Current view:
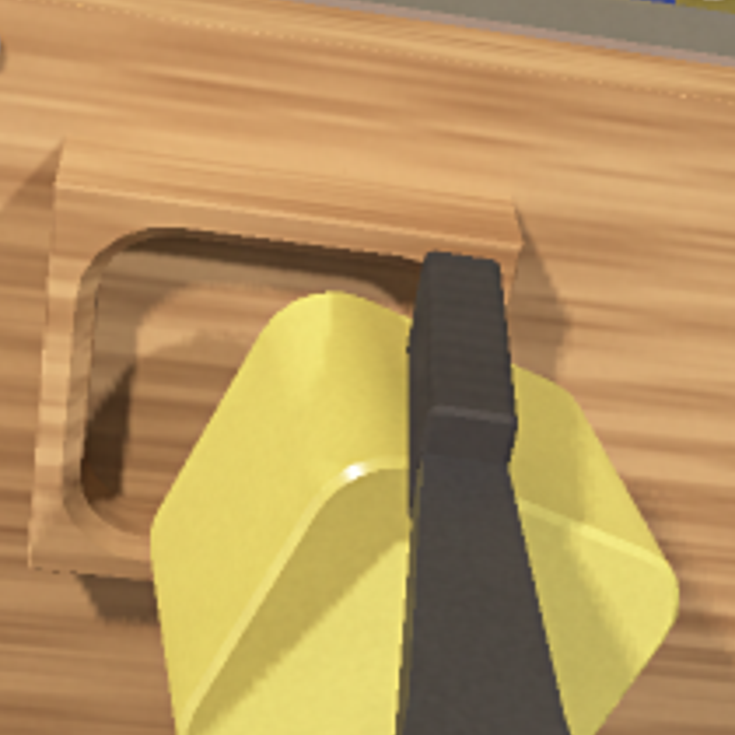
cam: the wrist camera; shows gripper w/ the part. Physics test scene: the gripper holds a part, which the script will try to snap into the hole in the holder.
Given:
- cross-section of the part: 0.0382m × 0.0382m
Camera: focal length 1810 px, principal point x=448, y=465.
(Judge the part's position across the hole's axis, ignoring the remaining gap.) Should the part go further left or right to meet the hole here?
left

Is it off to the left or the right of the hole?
right

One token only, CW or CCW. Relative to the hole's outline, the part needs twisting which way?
CCW

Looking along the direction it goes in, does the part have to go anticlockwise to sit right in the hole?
Yes

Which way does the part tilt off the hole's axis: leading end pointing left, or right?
left

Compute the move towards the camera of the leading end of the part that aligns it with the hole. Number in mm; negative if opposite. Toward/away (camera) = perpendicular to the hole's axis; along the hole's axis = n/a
0.3

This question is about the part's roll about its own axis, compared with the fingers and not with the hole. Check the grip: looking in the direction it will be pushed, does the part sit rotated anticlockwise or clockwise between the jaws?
It sits rotated clockwise between the jaws.

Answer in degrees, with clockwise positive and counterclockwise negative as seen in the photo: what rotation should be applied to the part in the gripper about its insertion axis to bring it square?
-21°

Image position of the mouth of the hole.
x=264, y=415

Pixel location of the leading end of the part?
x=368, y=484

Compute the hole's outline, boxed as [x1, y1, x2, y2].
[73, 234, 469, 573]

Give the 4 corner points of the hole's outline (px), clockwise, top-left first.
x=100, y=234, x=469, y=281, x=408, y=573, x=73, y=540

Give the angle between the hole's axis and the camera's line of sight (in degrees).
31

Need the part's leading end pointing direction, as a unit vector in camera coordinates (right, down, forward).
[-0.22, -0.52, 0.83]

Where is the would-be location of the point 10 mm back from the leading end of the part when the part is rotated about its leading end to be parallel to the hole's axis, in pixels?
x=372, y=539

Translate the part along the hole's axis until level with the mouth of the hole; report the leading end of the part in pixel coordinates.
x=363, y=414

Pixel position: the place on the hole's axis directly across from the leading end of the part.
x=263, y=486
